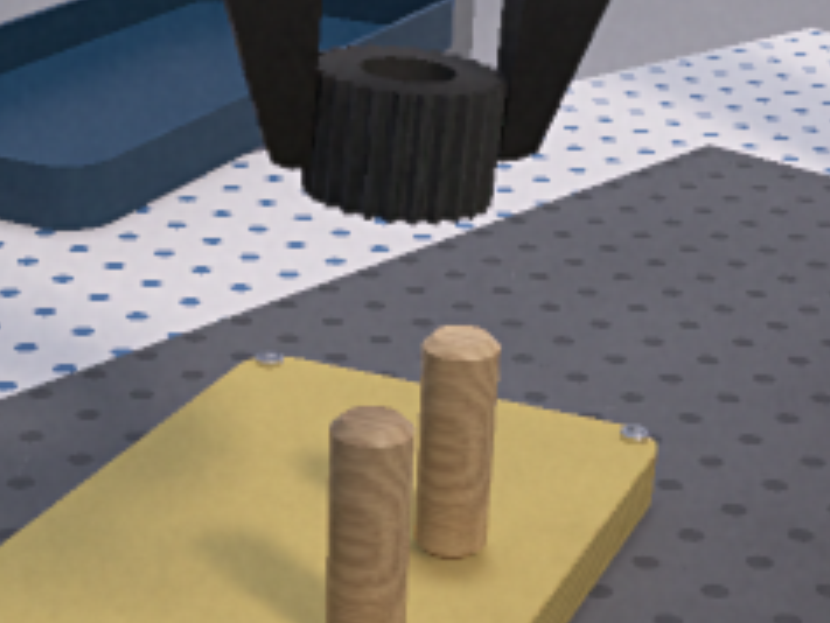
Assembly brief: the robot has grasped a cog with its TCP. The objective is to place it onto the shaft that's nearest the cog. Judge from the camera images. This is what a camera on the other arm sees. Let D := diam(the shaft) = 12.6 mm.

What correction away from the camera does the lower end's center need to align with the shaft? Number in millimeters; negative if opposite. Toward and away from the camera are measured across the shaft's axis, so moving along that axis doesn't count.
-1
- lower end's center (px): (396, 193)
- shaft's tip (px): (372, 417)
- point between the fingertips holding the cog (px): (401, 158)
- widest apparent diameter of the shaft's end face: 62 px
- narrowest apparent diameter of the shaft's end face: 26 px
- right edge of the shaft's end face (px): (403, 419)
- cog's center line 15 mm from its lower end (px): (407, 85)
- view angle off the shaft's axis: 65 degrees
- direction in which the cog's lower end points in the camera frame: [-0.10, 0.87, 0.48]
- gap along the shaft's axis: 33 mm
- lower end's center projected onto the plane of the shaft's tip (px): (388, 414)
